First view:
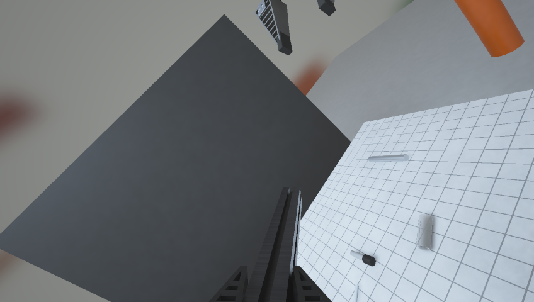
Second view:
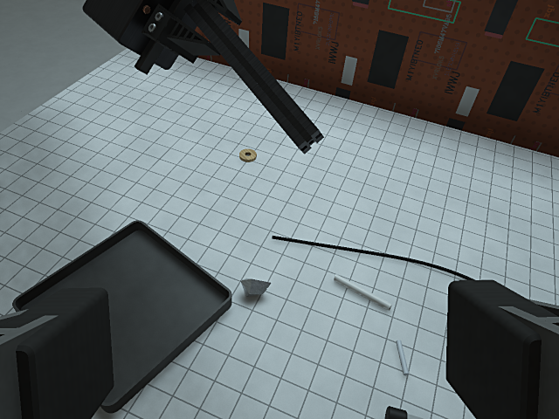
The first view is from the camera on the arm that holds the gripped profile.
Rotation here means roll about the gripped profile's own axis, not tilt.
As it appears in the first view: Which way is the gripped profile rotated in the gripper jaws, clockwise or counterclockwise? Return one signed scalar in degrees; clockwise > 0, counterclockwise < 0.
-7

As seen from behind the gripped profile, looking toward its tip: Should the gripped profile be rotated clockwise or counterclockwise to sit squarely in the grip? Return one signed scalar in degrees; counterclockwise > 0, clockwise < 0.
-7

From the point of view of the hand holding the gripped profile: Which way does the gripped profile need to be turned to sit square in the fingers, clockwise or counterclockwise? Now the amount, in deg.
7° clockwise

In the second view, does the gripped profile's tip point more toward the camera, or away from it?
Toward
